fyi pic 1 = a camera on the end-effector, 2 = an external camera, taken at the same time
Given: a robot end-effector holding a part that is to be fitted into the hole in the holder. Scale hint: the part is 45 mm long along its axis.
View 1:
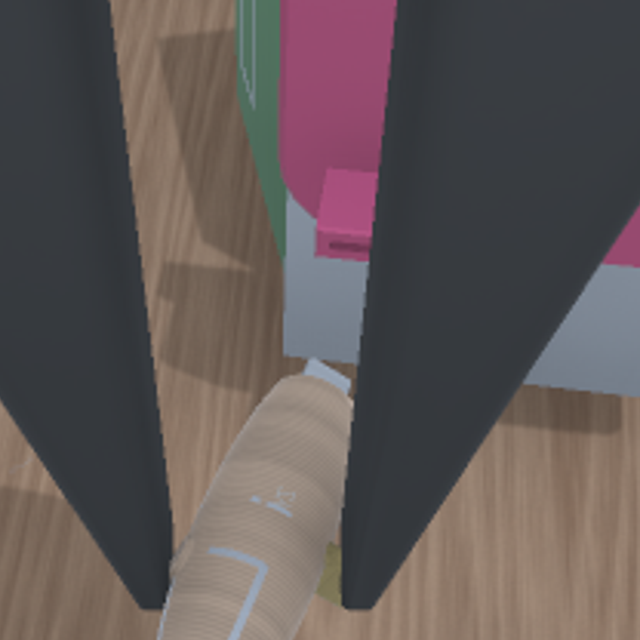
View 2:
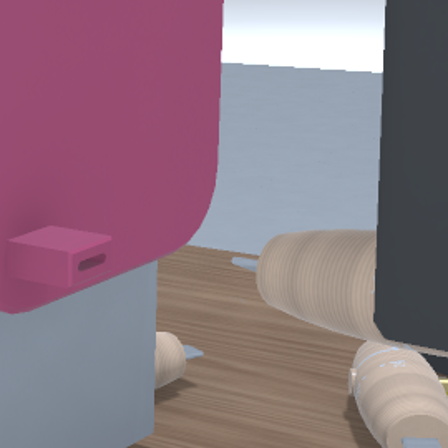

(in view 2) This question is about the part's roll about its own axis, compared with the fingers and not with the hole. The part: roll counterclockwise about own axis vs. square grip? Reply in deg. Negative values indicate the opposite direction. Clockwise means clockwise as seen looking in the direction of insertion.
-26
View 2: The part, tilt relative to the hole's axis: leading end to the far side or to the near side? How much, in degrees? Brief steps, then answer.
If it were straight, the part would be seen about 62° from end-on
It's seen about 52° from end-on
Its back end leans 62 - 52 = 10° to the near side, so its leading end points to the far side
Final answer: far side, 10°
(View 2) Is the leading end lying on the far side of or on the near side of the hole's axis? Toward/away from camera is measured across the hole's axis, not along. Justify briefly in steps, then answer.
View 2: leading end at (245,264), hole at (92,262)
View 1: leading end at (330,371), hole at (353,247)
Let g be the gap along the axis, d the offset away from view 2's camera, and s the offset downward in view 2
s ≈ -3.2 mm
In view 2 it looks 18.5 mm out along the axis: 0.83 g + 0.56 d + 0.01 s = 18.5
In view 1 it looks -0.3 mm across the axis (right is positive): 0.97 d - 0.26 s = -0.3
Solving: g = 23.1 mm, d = -1.2 mm
Final answer: near side
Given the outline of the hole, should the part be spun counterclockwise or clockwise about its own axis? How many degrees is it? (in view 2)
counterclockwise, 24°
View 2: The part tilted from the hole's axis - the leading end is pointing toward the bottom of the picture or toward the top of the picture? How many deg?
0°
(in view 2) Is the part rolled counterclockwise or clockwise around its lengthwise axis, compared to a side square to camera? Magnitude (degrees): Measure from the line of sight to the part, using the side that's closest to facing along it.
clockwise, 7°
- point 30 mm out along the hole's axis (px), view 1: (322,436)
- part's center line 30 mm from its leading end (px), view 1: (248,571)
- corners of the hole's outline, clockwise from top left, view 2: (78,262), (105,251), (105,262), (78,272)
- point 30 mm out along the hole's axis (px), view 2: (294,300)
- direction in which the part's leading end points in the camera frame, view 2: [-0.62, -0.20, 0.76]
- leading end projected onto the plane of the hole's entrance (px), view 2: (91,237)
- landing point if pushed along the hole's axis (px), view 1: (355,226)
